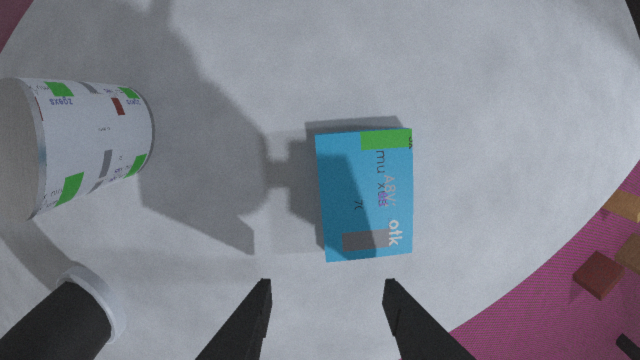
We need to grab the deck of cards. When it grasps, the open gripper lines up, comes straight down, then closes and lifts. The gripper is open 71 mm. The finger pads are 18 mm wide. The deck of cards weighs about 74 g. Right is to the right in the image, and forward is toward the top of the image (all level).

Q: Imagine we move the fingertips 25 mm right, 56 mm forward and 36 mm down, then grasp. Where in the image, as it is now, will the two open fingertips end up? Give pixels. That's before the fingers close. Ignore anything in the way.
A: (310, 192) and (411, 193)

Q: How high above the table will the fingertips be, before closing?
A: 6 mm

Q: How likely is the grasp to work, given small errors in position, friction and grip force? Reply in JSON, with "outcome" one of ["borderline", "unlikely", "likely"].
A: {"outcome": "likely"}
